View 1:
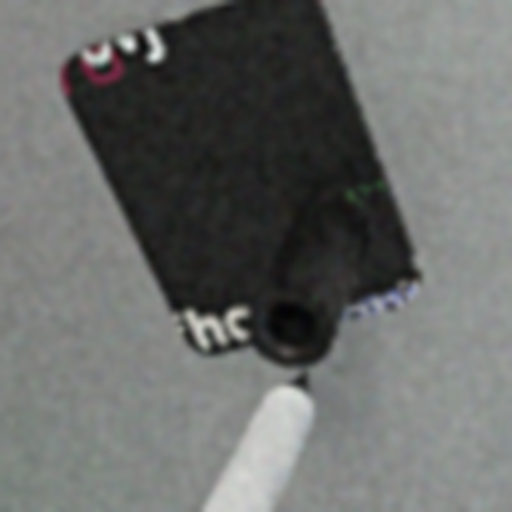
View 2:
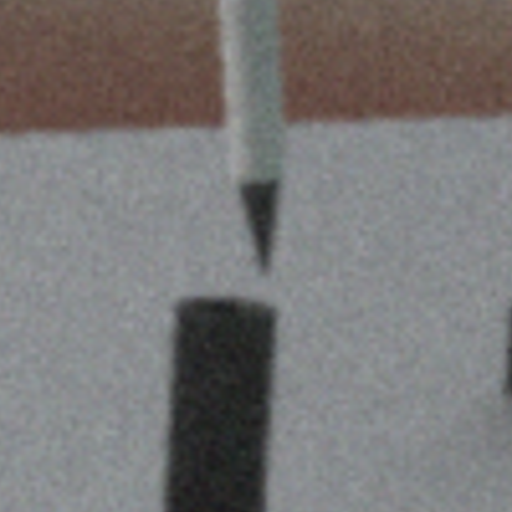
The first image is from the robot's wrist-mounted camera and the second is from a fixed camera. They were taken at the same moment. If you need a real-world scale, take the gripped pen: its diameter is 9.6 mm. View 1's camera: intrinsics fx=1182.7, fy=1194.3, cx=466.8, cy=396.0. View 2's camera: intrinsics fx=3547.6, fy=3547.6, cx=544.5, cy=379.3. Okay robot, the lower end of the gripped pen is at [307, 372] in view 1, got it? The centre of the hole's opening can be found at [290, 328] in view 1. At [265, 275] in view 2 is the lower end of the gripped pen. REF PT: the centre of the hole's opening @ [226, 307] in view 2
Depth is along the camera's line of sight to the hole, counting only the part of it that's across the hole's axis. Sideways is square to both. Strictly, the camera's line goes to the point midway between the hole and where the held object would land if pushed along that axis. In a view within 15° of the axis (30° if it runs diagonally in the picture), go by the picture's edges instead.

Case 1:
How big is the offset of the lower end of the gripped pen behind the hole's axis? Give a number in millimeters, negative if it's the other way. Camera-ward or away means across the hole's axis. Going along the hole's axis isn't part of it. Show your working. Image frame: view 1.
View 1: leading end at [307, 372], hole at [290, 328]
View 2: leading end at [265, 275], hole at [226, 307]
Let g be the gap along the axis, d the offset away from view 1's camera, and s the offset to the right in view 1
s ≈ 6.3 mm
In view 1 it looks 6.5 mm out along the axis: 0.51 g + 0.86 d - 0.02 s = 6.5
In view 2 it looks 6.0 mm out along the axis: 0.98 g - 0.07 d + 0.19 s = 6.0
Solving: g = 5.2 mm, d = 4.6 mm
So: 4.6

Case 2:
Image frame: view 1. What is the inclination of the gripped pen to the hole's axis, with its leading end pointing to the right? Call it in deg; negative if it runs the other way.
3

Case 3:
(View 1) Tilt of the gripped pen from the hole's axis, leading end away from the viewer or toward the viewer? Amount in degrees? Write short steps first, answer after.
If it were straight, the gripped pen would be seen about 32° from end-on
It's seen about 26° from end-on
Its tail end leans 32 - 26 = 6° toward the viewer, so its leading end points away from the viewer
So: away, 6°
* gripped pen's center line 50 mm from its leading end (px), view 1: [245, 496]
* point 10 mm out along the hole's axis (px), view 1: [279, 353]
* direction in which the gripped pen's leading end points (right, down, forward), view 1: [0.07, -0.41, 0.91]
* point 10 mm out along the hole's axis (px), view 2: [229, 251]
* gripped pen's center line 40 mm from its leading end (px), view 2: [251, 52]
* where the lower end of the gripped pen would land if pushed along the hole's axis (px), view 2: [263, 304]
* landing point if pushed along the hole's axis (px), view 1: [312, 359]

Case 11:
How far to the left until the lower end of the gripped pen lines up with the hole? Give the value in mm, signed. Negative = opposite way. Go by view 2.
6.5
